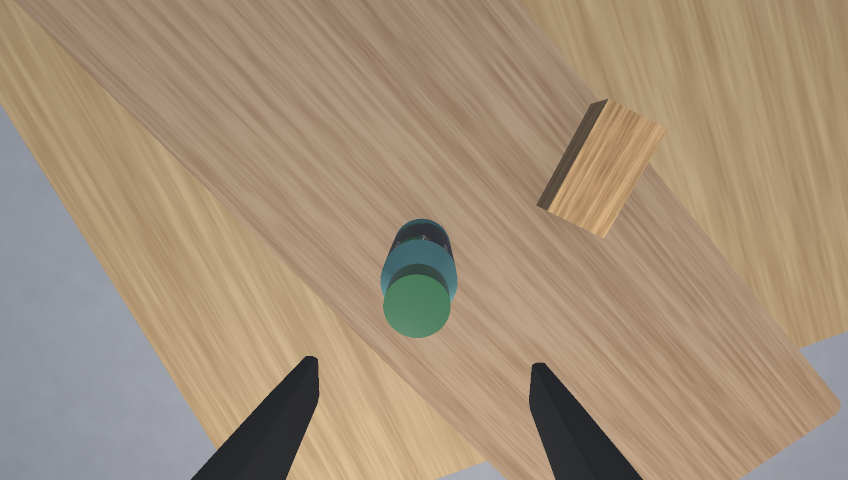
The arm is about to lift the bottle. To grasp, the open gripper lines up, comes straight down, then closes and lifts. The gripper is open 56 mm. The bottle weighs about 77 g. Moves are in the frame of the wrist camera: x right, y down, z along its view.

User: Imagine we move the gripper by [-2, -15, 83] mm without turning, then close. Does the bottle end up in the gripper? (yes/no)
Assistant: yes
